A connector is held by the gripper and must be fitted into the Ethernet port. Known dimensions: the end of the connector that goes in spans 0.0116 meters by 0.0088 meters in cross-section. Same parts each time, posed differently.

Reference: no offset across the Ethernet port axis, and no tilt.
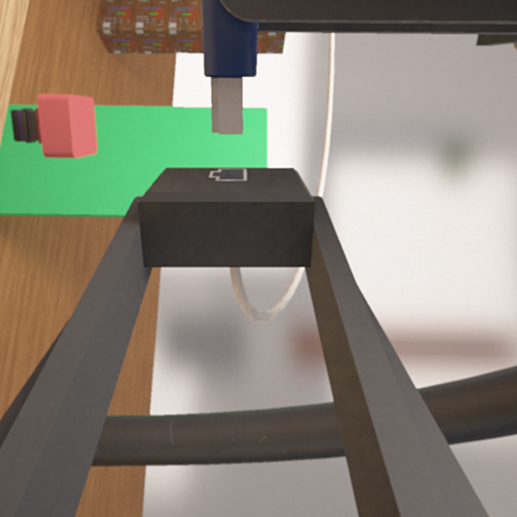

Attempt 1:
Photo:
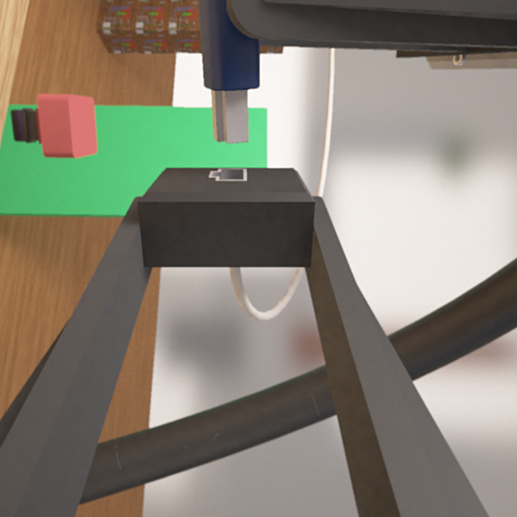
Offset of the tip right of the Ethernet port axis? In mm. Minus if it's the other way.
0.4

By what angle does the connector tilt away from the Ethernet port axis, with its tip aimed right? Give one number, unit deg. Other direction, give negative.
2

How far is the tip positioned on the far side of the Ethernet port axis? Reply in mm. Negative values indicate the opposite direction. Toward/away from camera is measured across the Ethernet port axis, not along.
5.6

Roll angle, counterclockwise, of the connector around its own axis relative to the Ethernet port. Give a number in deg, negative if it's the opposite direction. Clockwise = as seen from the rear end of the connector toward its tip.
17

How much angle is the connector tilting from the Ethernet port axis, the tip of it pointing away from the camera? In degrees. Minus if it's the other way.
2

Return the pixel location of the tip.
(232, 139)

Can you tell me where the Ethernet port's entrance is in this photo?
(231, 174)

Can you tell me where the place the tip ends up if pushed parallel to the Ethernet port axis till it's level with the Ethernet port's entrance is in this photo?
(233, 169)

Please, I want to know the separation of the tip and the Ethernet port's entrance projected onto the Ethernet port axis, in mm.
9.6

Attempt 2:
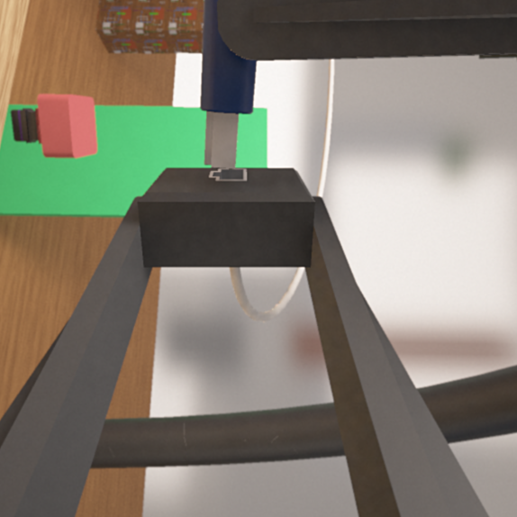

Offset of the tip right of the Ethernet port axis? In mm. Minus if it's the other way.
-2.3

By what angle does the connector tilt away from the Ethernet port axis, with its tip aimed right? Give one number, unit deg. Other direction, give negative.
-4

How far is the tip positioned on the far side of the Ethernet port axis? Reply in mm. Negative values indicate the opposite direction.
-3.6

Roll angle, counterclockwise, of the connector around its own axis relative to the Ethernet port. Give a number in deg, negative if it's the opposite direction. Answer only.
0

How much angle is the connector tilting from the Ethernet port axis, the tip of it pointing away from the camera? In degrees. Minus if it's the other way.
-2

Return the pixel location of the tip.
(224, 164)

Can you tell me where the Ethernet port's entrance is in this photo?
(231, 174)

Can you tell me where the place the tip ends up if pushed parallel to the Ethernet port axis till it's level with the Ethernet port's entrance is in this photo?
(224, 177)

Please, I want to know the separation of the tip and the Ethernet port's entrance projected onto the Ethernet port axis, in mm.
3.8

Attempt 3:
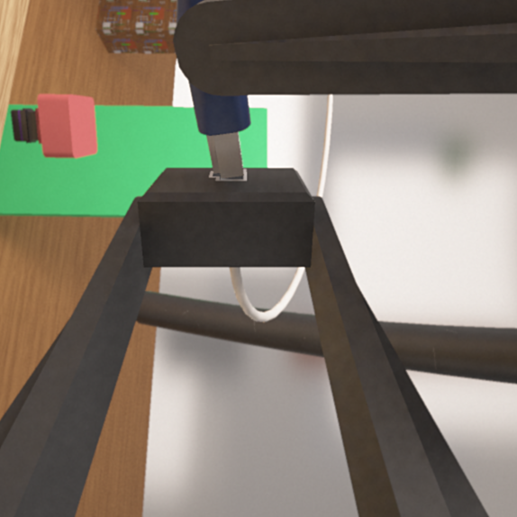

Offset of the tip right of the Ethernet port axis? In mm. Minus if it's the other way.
0.1

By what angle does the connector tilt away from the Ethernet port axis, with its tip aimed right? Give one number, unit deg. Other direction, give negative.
7

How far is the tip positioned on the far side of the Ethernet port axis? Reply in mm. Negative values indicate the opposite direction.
0.0

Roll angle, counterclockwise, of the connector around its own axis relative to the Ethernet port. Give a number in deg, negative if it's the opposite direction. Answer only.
2

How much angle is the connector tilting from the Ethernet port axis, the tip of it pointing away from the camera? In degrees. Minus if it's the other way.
17

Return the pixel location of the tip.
(232, 167)

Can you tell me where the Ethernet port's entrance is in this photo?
(231, 174)

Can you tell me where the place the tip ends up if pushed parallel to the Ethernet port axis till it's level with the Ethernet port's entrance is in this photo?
(232, 174)

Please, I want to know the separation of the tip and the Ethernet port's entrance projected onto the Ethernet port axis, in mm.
2.1

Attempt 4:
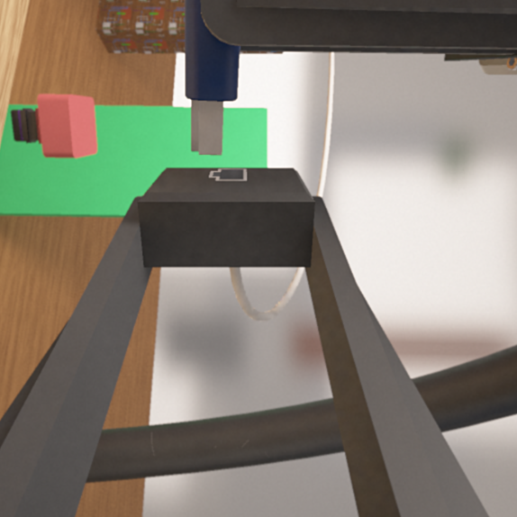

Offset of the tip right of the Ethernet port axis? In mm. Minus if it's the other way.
-6.3

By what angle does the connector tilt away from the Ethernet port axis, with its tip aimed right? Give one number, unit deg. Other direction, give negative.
-3

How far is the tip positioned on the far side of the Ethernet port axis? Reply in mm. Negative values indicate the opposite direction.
0.4

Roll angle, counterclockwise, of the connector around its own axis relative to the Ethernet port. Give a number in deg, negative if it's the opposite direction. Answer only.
5

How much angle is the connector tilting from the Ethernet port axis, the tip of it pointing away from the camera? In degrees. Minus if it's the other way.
3

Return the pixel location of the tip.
(210, 150)

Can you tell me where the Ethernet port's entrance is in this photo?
(231, 174)

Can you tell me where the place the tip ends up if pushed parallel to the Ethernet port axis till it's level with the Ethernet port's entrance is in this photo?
(210, 174)

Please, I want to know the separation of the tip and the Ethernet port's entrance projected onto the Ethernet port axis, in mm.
7.3

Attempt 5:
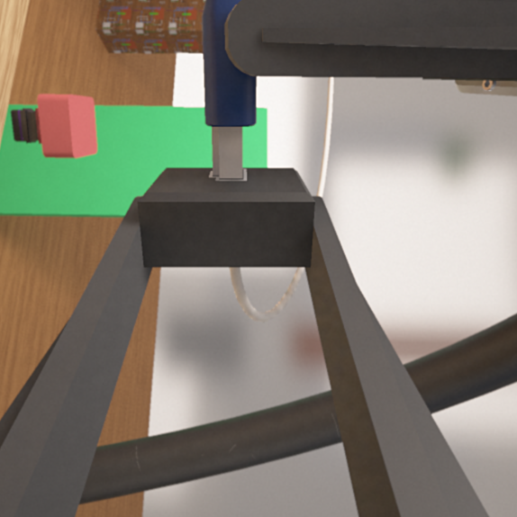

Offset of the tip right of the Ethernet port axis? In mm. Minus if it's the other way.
-0.1

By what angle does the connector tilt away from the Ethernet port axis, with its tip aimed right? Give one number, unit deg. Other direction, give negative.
0

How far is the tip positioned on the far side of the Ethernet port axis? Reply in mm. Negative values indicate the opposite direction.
0.0

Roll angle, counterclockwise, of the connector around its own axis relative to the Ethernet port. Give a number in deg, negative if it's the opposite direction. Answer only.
0

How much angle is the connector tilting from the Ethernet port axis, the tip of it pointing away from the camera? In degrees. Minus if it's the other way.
0

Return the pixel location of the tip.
(231, 173)

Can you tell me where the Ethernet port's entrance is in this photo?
(231, 174)

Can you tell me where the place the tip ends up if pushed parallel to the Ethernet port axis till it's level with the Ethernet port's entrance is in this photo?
(231, 174)

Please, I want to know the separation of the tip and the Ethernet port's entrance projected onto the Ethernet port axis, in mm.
0.2

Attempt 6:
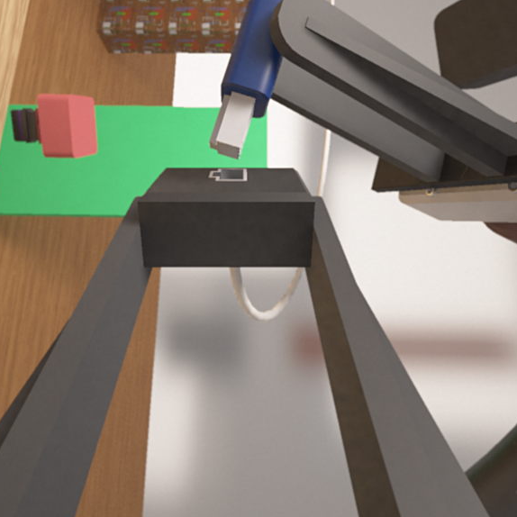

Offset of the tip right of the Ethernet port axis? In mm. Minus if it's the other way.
-1.1

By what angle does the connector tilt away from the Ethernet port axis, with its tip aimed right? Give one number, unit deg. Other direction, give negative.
-18

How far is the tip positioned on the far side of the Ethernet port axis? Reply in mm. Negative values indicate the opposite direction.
-4.6

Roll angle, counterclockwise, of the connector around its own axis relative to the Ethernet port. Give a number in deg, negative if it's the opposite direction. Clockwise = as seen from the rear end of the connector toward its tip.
-2

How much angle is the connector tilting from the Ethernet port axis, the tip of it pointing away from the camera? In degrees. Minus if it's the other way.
-28

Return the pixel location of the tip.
(227, 151)

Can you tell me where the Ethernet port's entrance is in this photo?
(231, 174)

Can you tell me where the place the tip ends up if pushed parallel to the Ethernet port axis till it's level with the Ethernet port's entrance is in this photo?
(228, 178)

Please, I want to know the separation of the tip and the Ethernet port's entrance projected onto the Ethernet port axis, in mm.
8.0

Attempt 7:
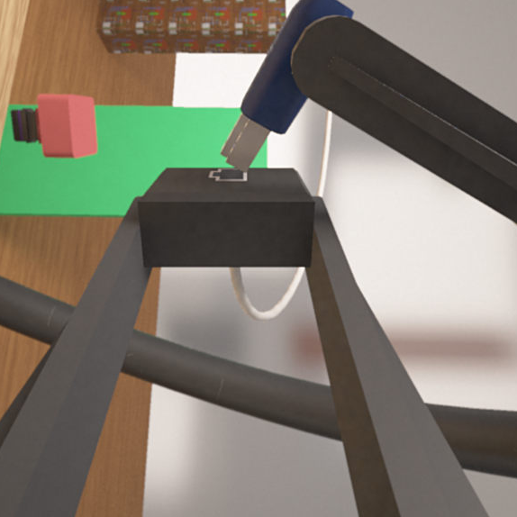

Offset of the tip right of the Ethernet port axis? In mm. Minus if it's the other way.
1.6

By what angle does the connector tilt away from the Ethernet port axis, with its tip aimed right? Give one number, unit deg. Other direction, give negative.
-28

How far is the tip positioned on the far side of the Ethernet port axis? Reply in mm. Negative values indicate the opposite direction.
-0.1

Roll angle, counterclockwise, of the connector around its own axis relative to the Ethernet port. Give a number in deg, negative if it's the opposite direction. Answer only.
-2

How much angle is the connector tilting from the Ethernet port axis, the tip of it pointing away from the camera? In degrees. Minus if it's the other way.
13

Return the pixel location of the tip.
(237, 160)

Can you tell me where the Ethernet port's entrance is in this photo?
(231, 174)

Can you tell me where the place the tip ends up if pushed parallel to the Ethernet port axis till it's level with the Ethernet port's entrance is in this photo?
(237, 174)

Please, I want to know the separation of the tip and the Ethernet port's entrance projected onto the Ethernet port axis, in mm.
4.3
